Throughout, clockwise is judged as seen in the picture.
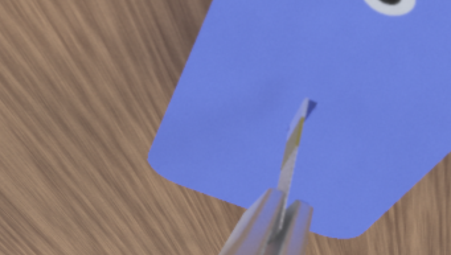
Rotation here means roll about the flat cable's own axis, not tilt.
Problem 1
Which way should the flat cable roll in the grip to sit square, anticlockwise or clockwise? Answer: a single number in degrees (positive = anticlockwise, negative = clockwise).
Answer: -8
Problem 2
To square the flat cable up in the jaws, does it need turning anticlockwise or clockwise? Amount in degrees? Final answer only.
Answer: 8° clockwise
